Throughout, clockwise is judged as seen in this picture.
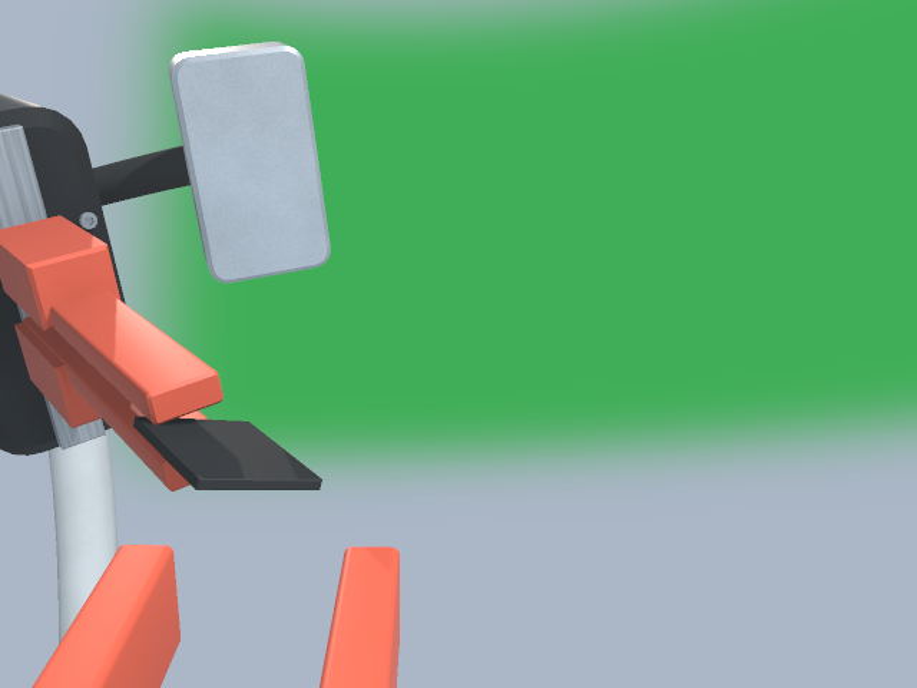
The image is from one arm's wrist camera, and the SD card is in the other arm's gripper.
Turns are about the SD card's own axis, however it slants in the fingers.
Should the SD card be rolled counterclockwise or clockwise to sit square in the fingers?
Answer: Counterclockwise
